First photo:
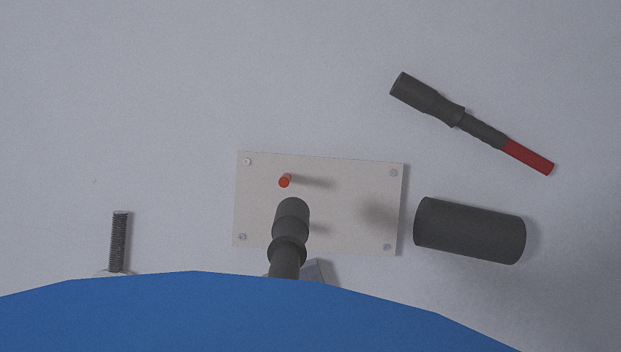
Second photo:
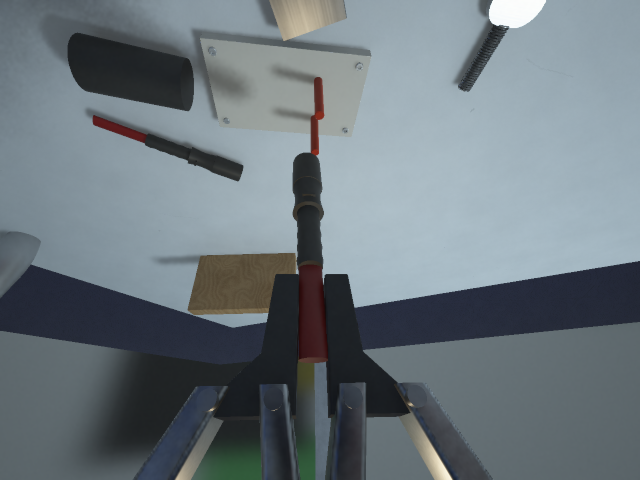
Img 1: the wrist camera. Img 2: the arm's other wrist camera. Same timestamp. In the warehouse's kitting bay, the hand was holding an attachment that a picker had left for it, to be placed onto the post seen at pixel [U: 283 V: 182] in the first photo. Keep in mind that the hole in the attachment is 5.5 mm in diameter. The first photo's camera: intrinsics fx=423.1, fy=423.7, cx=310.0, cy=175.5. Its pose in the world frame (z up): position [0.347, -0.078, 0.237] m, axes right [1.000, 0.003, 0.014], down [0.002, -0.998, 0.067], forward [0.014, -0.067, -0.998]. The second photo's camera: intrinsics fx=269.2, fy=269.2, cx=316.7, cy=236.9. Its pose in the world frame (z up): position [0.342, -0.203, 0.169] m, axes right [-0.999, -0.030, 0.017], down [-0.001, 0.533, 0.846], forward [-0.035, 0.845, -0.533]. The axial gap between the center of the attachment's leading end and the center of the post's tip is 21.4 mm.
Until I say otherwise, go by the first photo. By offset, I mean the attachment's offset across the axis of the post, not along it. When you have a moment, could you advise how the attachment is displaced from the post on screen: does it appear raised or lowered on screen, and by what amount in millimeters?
Lowered, 11 mm
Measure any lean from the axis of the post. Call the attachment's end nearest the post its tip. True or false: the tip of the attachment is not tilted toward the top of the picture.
False
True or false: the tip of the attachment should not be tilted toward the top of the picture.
True
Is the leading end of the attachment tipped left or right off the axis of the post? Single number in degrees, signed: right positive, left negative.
1
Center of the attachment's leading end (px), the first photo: (293, 212)
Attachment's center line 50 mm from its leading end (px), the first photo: (284, 270)
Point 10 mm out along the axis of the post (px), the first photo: (282, 184)
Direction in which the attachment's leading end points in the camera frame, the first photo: [0.01, -0.27, 0.96]
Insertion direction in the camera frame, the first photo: [-0.01, -0.07, 1.00]
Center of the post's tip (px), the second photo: (314, 153)
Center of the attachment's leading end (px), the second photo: (306, 164)
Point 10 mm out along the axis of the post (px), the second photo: (315, 164)
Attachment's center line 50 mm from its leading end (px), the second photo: (309, 233)
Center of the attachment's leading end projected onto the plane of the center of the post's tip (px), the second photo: (306, 137)
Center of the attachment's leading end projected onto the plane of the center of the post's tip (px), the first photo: (294, 205)
